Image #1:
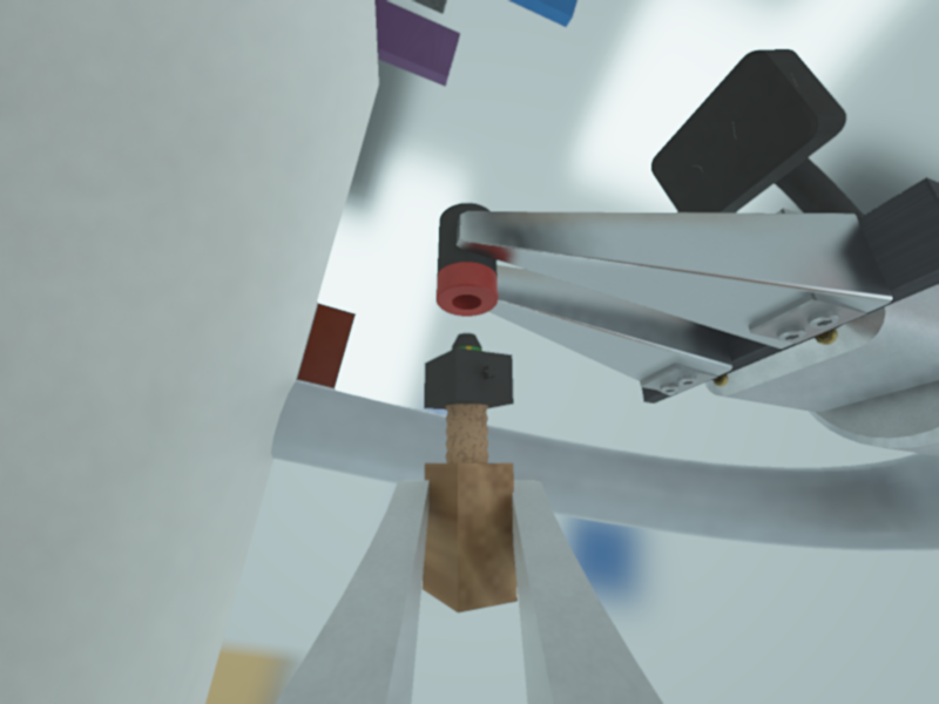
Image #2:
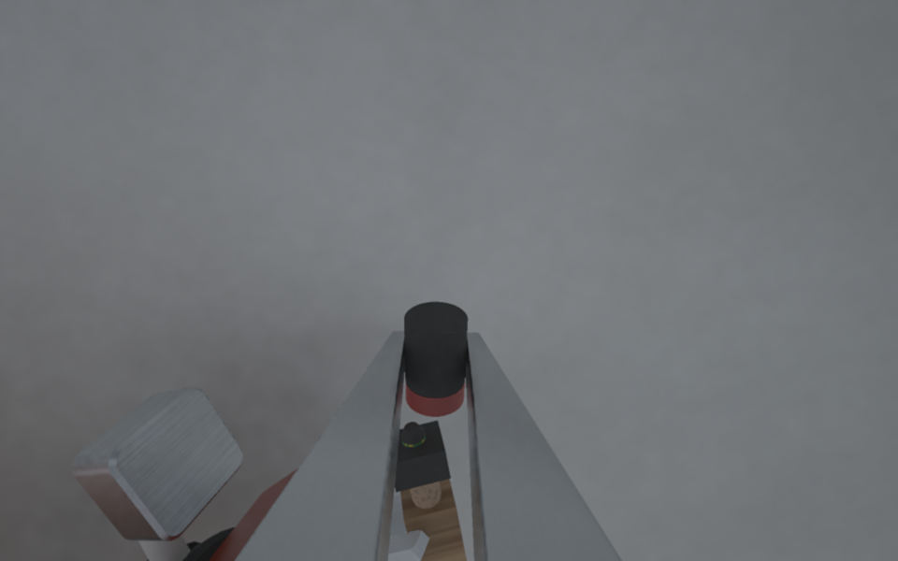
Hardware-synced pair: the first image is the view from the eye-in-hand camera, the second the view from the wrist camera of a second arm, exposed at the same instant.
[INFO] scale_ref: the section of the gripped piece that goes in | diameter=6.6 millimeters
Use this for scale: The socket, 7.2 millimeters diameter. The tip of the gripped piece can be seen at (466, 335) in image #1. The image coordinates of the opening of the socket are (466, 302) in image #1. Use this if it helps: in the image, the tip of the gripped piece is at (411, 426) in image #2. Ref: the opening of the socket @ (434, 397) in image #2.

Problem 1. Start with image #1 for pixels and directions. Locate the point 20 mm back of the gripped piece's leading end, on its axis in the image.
(467, 431)
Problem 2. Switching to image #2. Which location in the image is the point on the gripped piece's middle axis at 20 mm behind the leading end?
(423, 481)
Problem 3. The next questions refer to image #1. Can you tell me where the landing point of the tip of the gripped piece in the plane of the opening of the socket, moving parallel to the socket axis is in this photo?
(466, 287)
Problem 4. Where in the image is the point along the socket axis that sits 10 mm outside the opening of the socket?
(466, 340)
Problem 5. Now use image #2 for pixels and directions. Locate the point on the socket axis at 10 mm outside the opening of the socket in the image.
(434, 426)
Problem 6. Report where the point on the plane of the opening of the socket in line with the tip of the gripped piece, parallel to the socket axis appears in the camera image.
(410, 391)
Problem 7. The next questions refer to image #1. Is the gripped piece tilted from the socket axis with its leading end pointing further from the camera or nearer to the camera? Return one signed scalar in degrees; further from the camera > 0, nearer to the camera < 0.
-10
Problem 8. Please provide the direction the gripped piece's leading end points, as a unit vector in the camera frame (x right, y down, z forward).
[-0.01, -0.97, 0.24]
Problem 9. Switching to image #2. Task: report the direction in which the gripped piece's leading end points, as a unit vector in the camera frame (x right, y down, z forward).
[-0.15, -0.90, -0.41]
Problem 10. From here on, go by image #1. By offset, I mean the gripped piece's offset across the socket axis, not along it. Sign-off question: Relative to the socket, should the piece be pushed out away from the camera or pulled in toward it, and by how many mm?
Out away from the camera, 6.6 mm
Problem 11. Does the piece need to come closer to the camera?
No.
